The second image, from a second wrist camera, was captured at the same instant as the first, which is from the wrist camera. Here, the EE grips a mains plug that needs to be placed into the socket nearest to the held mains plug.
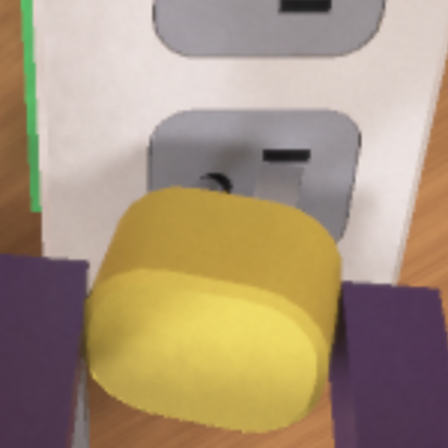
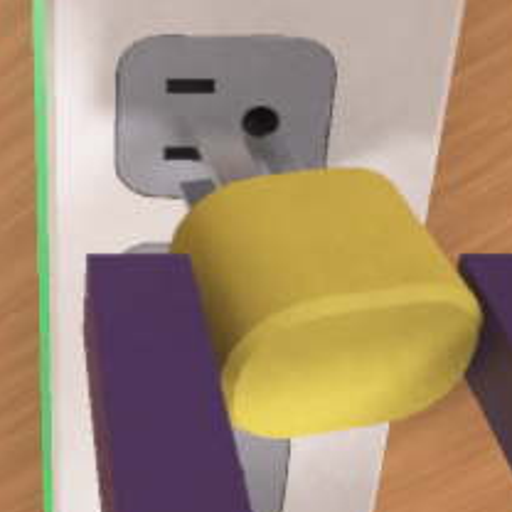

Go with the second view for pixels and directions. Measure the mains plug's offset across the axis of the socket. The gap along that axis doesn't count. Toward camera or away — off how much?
2 mm away from the camera.

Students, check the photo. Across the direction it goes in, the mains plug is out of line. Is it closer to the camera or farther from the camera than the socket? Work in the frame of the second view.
Farther

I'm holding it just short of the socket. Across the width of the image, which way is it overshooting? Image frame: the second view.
To the right.

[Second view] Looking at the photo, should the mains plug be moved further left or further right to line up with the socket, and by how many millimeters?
Further left, 1 mm

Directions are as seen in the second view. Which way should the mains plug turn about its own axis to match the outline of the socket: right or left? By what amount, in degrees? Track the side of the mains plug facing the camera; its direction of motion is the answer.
2° left

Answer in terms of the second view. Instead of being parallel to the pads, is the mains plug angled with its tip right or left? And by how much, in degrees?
10° left

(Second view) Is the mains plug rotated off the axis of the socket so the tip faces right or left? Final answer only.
Left

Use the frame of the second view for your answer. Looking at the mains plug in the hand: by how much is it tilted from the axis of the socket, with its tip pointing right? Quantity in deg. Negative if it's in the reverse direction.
-13

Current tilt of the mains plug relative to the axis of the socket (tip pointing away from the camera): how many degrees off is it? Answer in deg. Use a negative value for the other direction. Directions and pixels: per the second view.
-9
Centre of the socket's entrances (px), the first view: [250, 187]
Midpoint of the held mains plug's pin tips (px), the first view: [245, 195]
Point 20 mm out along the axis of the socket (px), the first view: [263, 272]
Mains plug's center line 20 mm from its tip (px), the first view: [224, 270]
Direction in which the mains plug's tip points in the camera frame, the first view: [0.25, -0.57, 0.79]
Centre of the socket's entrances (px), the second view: [222, 121]
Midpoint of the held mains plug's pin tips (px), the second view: [233, 147]
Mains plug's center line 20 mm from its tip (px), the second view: [287, 245]
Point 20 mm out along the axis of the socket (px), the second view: [238, 205]
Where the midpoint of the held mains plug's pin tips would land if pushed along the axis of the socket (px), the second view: [230, 130]
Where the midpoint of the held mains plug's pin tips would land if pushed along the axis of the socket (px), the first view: [243, 178]

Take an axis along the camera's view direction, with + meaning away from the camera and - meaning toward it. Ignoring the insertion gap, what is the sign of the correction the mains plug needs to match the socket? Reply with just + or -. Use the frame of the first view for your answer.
+

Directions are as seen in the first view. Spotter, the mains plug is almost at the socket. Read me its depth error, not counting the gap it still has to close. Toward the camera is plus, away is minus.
+2 mm
